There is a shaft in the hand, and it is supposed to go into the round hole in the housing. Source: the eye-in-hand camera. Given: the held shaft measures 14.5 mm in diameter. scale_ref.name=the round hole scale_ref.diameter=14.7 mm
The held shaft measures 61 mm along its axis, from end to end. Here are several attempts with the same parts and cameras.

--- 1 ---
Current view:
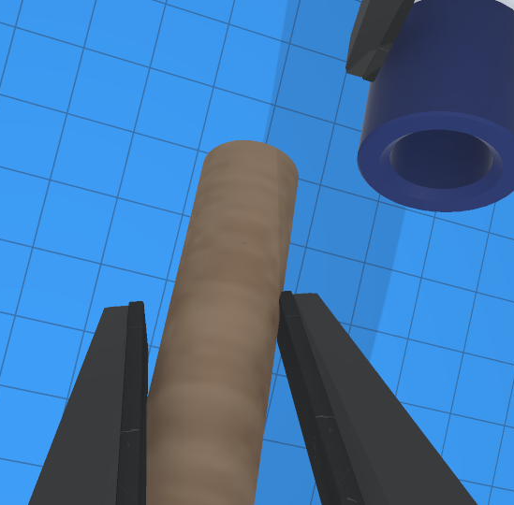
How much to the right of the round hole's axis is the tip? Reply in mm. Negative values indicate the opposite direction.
-27.3
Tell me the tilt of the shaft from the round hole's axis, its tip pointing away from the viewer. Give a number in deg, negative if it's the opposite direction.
5.6
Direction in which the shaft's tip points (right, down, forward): [0.19, -0.81, 0.56]

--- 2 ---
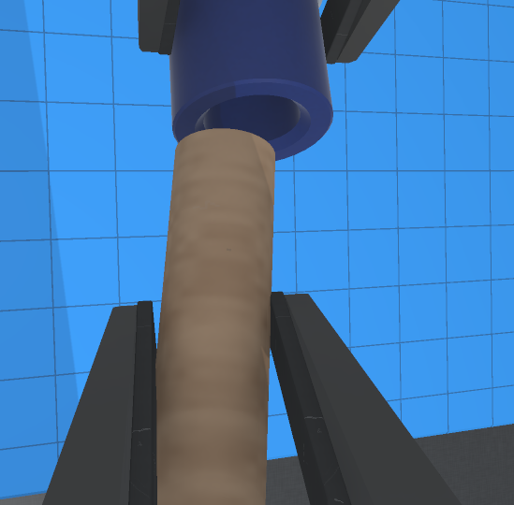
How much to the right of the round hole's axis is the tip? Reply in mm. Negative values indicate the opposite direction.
-4.4
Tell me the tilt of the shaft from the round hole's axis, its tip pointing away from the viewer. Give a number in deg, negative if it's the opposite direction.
2.0
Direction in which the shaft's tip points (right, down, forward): [0.07, -0.92, 0.39]

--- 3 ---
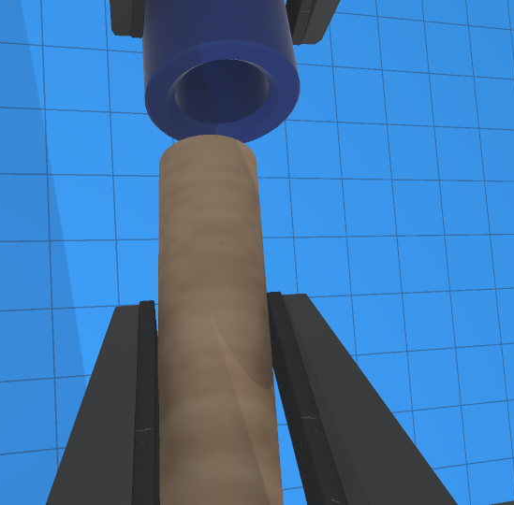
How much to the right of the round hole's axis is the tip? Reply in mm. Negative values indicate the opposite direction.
-3.3
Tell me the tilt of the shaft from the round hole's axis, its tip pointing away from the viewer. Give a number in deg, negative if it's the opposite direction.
0.4
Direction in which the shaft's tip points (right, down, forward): [-0.02, -0.86, 0.51]

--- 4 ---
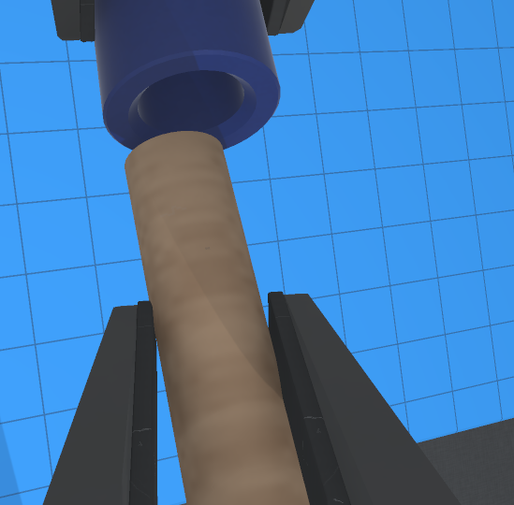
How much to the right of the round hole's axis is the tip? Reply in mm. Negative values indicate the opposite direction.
-3.7
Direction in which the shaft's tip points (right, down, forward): [-0.19, -0.90, 0.40]
